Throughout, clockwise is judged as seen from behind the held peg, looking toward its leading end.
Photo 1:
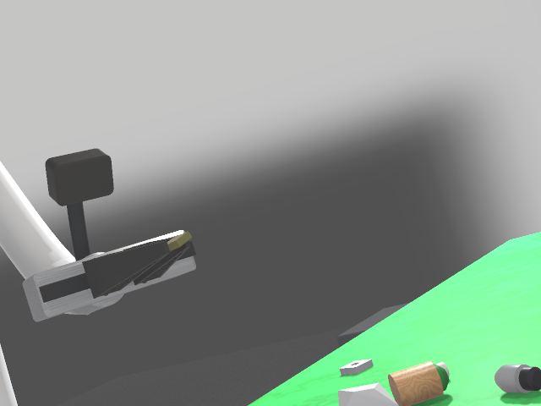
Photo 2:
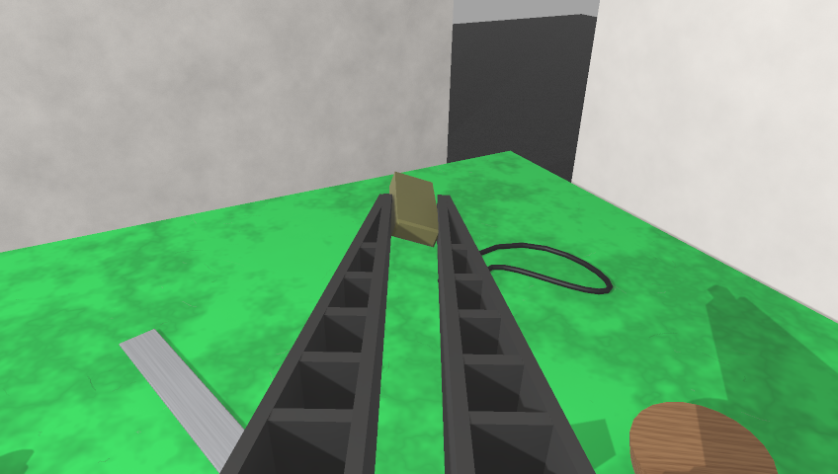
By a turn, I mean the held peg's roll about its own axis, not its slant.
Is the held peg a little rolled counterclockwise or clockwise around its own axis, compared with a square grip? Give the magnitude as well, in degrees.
clockwise, 19 degrees
